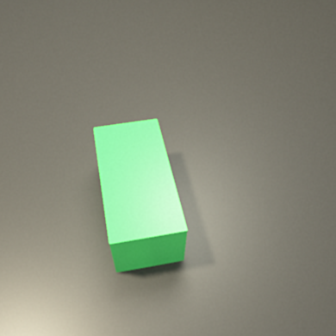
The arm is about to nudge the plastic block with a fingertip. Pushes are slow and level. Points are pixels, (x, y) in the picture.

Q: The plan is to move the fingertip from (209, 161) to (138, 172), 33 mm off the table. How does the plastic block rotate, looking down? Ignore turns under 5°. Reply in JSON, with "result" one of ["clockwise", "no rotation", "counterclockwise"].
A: {"result": "counterclockwise"}
